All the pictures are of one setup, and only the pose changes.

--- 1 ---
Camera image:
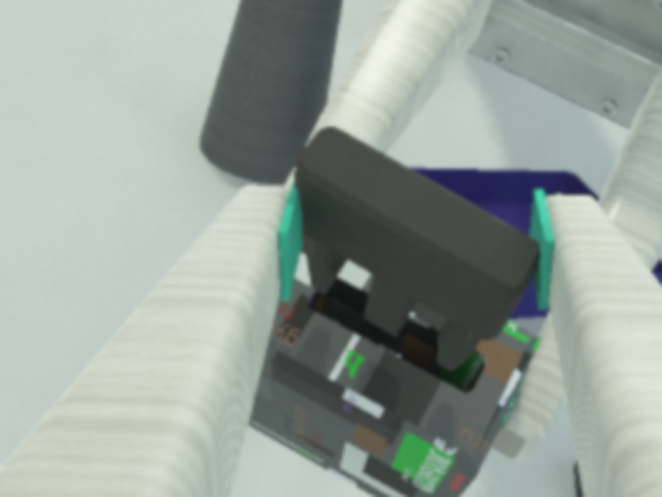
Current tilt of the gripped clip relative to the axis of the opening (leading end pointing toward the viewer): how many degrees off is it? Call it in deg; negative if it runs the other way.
0.0

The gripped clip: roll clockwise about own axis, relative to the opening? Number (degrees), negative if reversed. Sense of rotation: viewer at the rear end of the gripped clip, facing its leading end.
2.9

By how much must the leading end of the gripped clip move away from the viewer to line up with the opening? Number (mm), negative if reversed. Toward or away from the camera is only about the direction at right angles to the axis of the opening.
-0.4

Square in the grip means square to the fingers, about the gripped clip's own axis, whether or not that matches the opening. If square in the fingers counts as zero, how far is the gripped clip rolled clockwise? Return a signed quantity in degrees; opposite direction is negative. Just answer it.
28.4

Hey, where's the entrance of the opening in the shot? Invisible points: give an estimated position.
[396, 331]

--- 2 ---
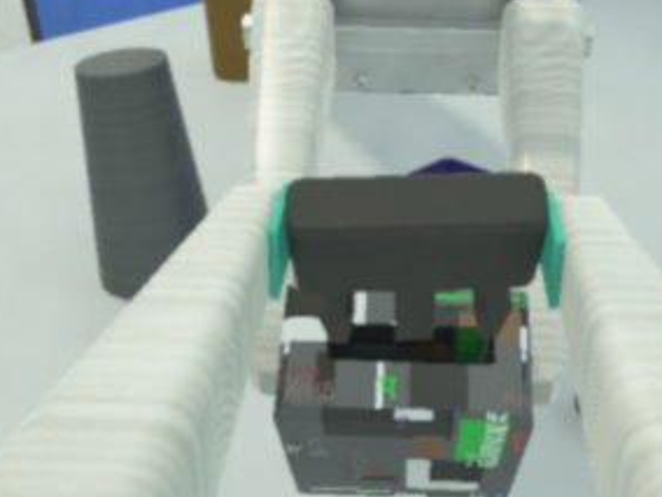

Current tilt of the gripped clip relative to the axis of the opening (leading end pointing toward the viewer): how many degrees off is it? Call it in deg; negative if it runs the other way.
0.0

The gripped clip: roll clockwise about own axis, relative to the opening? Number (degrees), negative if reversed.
-4.0

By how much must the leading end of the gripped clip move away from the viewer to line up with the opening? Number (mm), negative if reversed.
5.8

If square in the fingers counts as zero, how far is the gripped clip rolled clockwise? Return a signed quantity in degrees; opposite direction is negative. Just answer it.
-4.0

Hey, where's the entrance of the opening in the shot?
[411, 343]

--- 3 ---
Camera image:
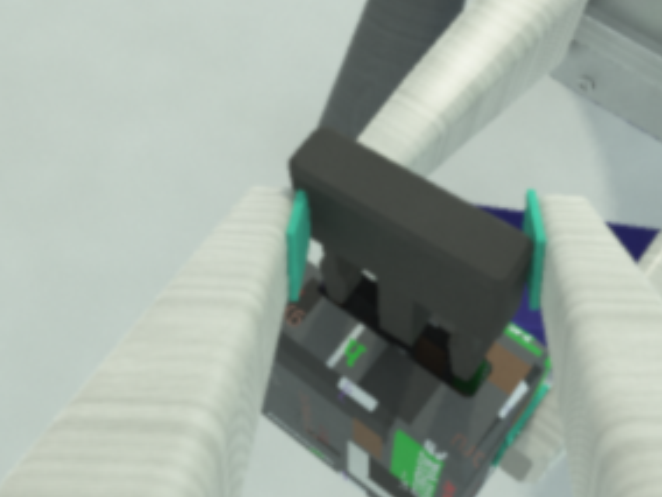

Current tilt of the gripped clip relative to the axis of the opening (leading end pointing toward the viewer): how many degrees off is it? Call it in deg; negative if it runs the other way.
0.6

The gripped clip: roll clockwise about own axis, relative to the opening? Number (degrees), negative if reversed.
-3.3

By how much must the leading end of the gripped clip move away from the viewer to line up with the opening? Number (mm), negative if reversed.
-0.4

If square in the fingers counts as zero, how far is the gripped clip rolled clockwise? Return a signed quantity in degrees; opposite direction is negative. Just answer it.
31.2

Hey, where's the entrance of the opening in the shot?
[403, 326]

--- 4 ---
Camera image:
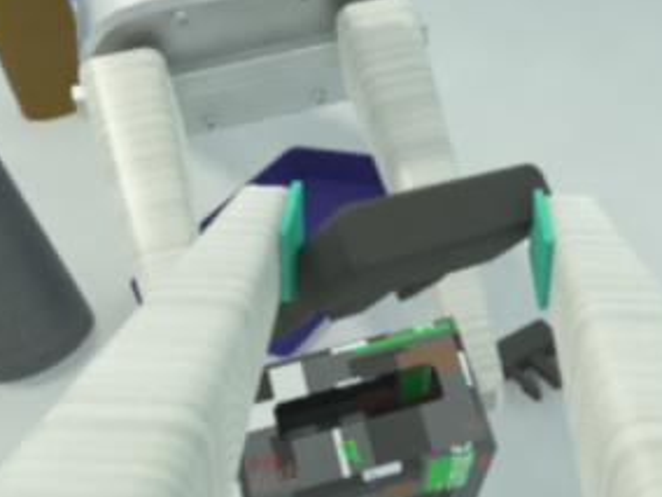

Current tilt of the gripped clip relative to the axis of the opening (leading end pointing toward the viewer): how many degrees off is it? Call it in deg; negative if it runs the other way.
-6.2

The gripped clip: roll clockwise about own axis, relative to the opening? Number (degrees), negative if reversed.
-9.1

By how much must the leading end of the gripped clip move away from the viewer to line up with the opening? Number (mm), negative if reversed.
-7.4

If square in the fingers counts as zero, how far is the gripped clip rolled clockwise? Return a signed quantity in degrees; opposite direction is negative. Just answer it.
-26.3

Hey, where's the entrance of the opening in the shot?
[359, 401]

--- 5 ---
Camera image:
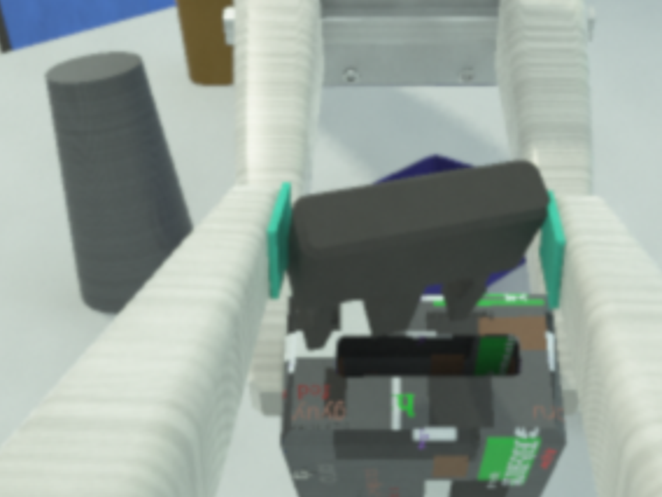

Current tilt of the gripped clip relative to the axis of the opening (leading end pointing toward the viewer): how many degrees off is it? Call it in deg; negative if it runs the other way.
-1.6

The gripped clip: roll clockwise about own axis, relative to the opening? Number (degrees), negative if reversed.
-15.4

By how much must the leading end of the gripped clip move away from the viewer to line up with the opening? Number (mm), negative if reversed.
-2.6

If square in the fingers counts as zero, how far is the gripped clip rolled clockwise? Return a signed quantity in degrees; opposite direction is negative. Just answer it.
-17.8

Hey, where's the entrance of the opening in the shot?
[428, 355]

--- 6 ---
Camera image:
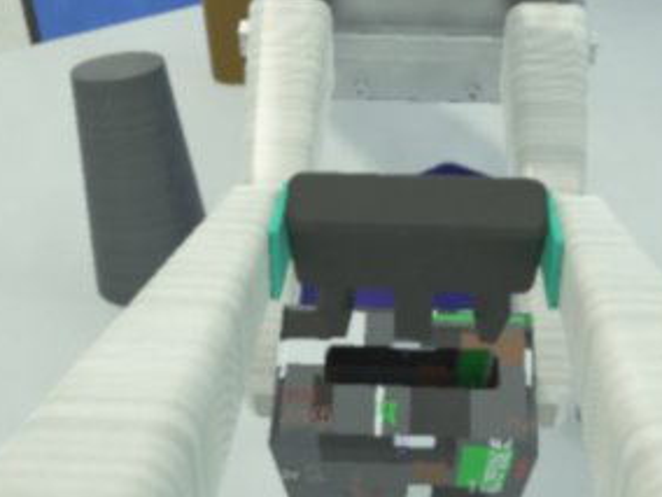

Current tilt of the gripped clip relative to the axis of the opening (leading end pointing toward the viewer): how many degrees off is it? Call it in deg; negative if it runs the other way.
0.0

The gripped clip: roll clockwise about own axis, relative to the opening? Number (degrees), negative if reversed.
0.0

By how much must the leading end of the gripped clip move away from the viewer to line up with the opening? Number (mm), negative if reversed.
0.0

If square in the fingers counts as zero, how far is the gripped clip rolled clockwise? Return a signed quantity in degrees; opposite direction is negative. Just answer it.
0.0

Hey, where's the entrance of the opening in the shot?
[411, 366]

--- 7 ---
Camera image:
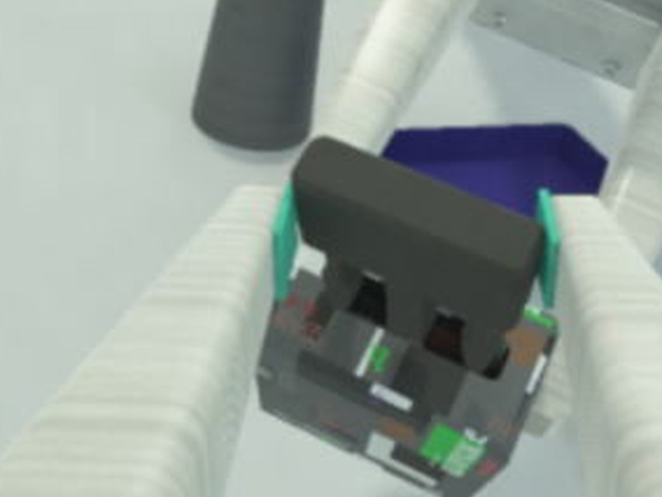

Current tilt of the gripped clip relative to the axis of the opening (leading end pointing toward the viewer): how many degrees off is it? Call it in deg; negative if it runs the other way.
4.1

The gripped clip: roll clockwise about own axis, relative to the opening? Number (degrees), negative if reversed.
1.7

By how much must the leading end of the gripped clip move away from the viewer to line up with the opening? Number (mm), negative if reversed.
2.1

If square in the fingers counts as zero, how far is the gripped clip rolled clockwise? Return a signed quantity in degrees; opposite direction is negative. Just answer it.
24.0

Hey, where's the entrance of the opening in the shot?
[420, 322]

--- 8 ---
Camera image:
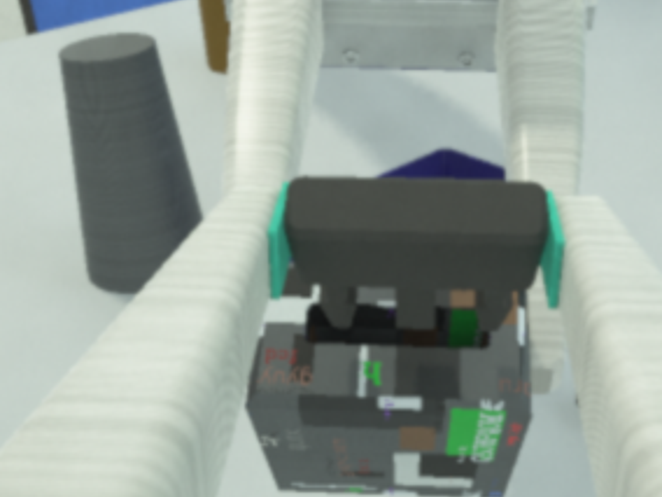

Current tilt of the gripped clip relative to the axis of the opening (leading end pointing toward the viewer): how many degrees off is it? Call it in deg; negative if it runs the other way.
-4.2

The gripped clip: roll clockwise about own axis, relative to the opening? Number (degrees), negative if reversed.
0.0

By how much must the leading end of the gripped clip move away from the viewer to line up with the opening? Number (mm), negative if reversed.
0.1

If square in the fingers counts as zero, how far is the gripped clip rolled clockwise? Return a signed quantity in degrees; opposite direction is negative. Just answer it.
0.0

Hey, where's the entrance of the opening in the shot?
[397, 325]
